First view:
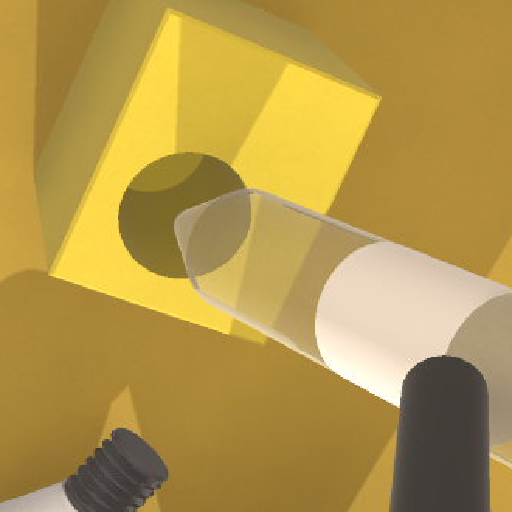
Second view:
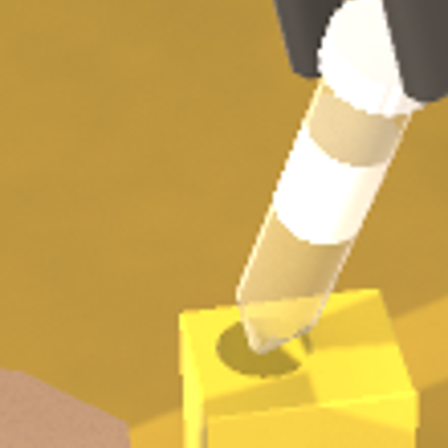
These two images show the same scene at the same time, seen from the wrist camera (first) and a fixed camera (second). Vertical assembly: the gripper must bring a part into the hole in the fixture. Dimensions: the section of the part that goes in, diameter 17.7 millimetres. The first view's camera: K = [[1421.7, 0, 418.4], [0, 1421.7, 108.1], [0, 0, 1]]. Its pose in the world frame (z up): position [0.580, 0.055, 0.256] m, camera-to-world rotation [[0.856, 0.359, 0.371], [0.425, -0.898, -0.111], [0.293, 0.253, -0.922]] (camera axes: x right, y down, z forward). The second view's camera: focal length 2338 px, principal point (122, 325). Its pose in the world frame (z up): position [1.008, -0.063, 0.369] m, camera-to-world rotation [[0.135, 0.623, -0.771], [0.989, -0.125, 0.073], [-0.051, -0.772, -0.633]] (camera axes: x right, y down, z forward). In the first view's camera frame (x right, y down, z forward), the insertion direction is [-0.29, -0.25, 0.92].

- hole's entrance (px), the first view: (185, 216)
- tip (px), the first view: (187, 224)
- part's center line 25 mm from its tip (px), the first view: (275, 265)
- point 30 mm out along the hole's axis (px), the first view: (218, 289)
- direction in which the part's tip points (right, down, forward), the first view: [-0.61, -0.16, 0.77]
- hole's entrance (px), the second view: (264, 346)
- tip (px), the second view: (260, 345)
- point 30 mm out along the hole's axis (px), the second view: (262, 233)
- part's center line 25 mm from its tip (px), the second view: (289, 276)
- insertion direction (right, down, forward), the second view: [0.05, 0.77, 0.63]
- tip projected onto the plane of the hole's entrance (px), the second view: (260, 348)
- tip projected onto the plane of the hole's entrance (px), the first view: (186, 222)
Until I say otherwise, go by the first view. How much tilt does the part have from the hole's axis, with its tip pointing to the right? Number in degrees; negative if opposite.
-20
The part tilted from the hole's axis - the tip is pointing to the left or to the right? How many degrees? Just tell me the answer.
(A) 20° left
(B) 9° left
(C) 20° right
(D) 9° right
A
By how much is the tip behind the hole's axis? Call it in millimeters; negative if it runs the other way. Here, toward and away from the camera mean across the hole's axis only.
0.9
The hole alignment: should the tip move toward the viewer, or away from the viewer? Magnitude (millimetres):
0.9 mm toward
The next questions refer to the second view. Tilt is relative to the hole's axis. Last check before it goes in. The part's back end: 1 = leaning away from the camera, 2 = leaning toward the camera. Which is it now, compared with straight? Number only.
2
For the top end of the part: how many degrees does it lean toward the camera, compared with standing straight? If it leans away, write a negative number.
+15°
